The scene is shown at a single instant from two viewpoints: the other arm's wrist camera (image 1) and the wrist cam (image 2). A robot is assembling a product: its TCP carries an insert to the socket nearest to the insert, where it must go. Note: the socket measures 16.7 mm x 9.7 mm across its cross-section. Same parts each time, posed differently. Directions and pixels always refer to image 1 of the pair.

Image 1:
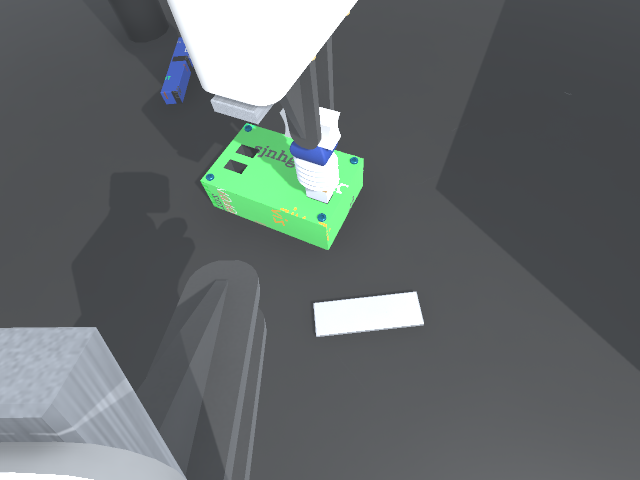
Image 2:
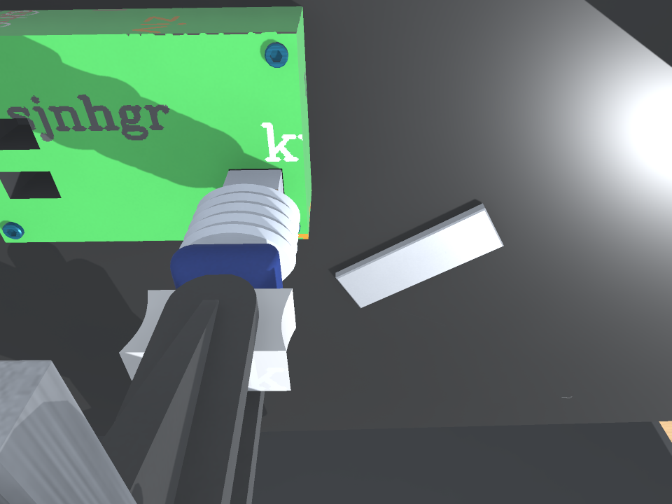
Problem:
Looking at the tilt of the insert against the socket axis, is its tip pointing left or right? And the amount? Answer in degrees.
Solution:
0°
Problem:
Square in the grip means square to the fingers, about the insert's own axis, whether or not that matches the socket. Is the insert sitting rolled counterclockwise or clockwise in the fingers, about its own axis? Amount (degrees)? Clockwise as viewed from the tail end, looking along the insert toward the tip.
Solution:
0°
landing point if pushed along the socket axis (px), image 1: (320,195)

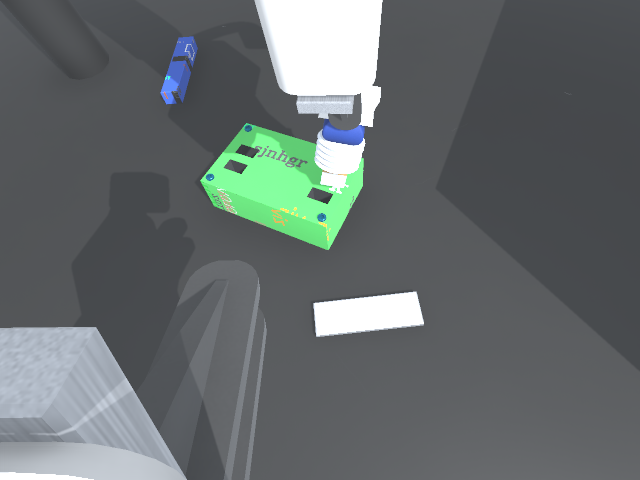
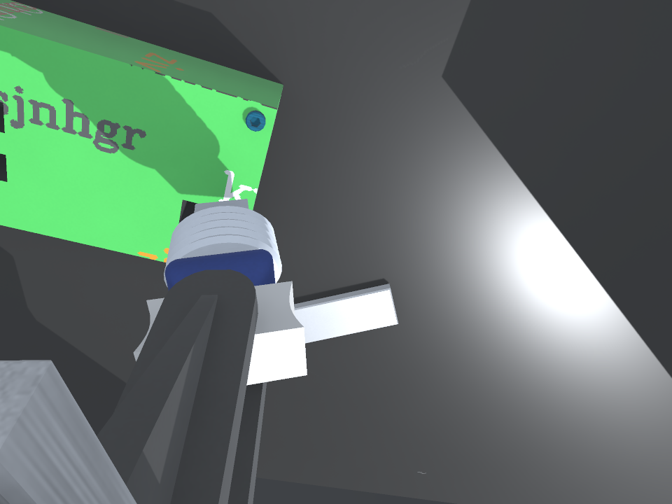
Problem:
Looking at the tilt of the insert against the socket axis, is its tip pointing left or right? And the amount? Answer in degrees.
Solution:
left, 11°
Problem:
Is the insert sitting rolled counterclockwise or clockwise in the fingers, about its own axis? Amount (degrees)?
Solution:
clockwise, 2°
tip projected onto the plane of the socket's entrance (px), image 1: (333,189)

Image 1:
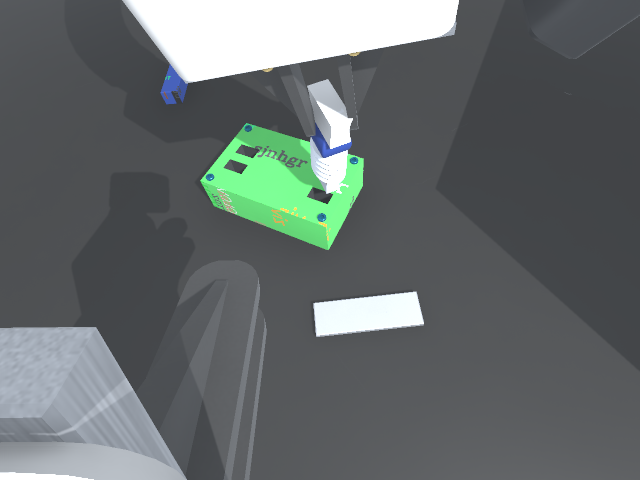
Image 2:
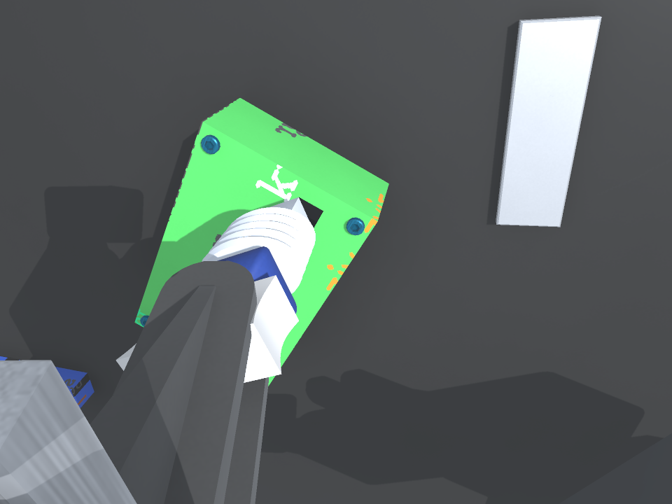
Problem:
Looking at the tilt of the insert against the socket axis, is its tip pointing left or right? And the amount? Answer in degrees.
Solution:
left, 3°
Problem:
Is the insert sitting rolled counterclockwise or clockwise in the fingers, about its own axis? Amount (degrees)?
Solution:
counterclockwise, 22°
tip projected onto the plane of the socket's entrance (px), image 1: (328,190)

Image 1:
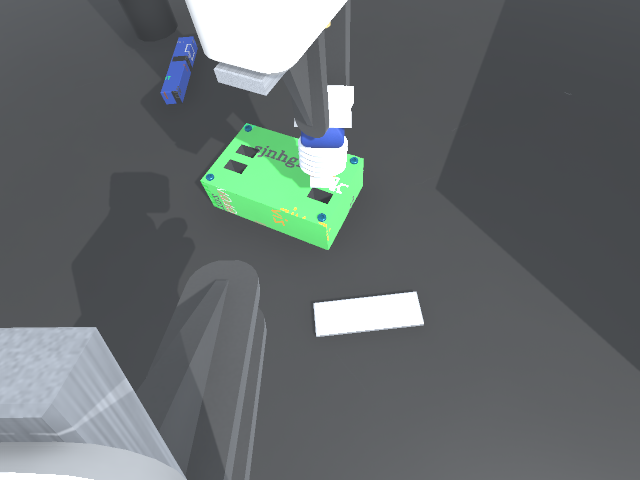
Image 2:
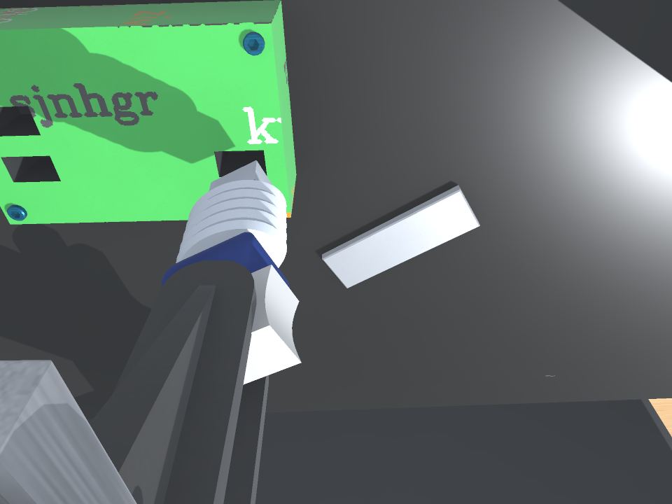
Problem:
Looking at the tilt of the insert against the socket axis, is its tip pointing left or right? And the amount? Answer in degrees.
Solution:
left, 4°
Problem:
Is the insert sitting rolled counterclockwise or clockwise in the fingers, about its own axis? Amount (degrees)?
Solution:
counterclockwise, 25°
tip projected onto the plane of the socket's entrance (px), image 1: (324,195)

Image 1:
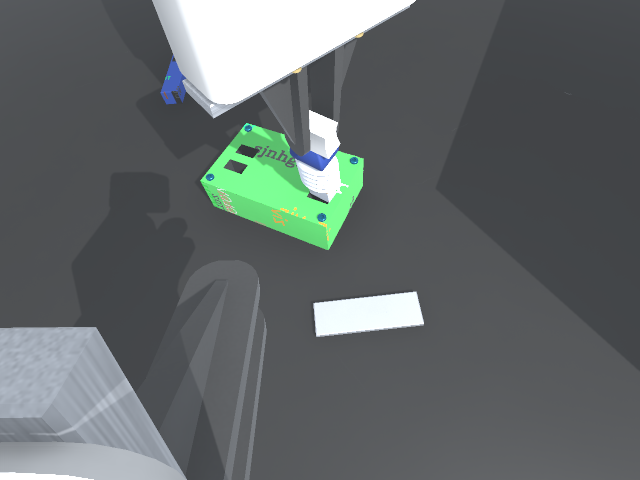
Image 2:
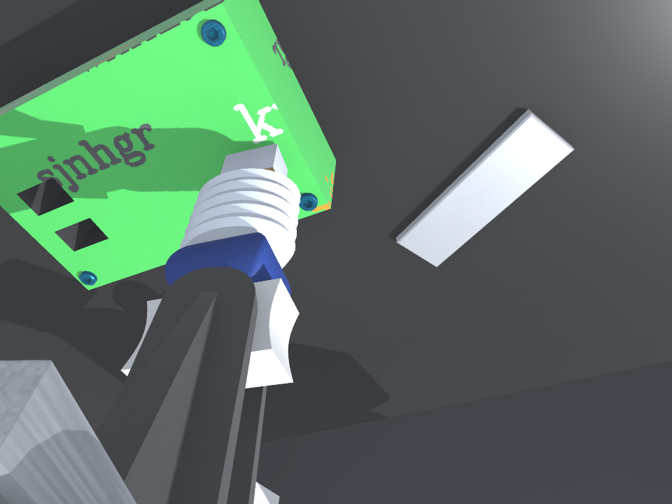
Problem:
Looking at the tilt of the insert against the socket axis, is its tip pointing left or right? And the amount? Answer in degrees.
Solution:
right, 3°
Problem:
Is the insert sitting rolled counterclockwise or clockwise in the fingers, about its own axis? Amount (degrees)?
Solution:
counterclockwise, 14°
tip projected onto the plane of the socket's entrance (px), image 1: (323,194)
